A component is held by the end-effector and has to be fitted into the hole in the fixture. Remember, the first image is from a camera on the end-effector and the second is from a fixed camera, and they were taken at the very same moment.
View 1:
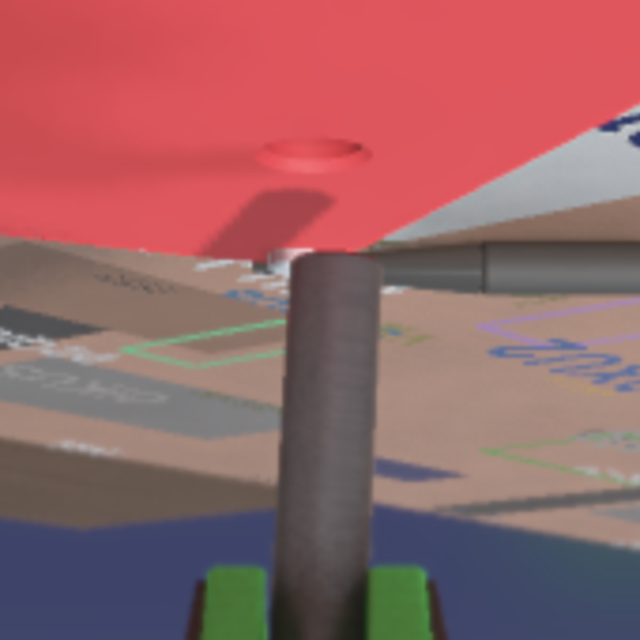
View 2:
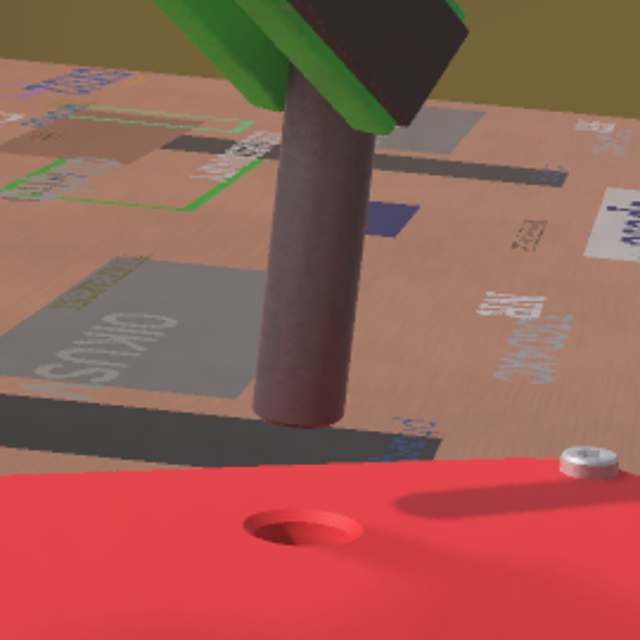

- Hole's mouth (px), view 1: (313, 155)
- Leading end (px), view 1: (336, 260)
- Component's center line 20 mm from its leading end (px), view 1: (325, 480)
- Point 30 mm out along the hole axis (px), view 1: (313, 480)
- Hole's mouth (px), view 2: (303, 527)
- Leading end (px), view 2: (297, 415)
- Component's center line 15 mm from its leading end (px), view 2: (315, 256)
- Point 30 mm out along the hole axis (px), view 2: (328, 204)
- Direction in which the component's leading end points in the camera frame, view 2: [-0.13, 0.98, 0.14]
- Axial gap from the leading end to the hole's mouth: 10 mm
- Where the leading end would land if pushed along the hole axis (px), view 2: (289, 520)
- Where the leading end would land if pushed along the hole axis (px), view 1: (336, 156)
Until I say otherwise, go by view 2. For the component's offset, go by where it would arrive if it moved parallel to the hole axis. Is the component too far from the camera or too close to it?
Too far from the camera, by 2 mm.
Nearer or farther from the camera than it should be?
farther
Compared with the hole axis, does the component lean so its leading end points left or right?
Left
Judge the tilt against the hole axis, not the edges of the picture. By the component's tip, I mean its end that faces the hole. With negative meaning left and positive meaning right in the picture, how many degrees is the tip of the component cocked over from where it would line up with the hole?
-2.0°
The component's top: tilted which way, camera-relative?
Toward the camera.
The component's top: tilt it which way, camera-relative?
Away from the camera.
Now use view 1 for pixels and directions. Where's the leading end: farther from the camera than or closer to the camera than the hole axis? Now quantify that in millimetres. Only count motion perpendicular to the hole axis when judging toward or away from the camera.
0 mm
